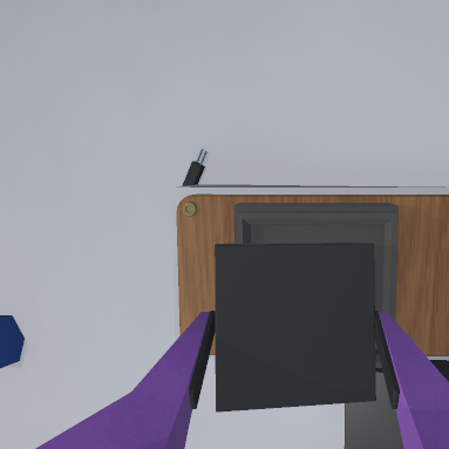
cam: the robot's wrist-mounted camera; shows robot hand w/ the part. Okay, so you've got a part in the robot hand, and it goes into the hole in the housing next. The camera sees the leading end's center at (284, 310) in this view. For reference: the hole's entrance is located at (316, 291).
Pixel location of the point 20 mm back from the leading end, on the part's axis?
(295, 322)

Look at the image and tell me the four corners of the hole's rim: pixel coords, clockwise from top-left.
(248, 224), (385, 225), (382, 357), (249, 356)

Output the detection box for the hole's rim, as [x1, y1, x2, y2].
[248, 224, 385, 357]

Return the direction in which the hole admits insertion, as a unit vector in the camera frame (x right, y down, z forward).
[0.01, -0.12, 0.99]

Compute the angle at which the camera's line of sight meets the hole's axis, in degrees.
15°

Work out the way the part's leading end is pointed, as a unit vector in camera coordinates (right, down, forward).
[-0.16, 0.02, 0.99]

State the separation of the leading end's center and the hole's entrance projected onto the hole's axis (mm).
20.0 mm

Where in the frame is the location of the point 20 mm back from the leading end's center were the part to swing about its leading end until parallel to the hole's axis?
(282, 333)

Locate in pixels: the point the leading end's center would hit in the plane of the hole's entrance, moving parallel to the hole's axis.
(286, 292)

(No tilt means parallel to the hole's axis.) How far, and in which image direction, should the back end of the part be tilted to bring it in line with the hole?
10° to the left

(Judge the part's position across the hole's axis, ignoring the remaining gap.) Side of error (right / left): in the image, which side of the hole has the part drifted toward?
Left

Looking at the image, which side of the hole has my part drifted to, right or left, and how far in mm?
Left, 10.3 mm

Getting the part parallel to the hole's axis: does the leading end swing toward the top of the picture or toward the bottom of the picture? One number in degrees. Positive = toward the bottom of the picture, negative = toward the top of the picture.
-8

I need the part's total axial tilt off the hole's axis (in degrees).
13°
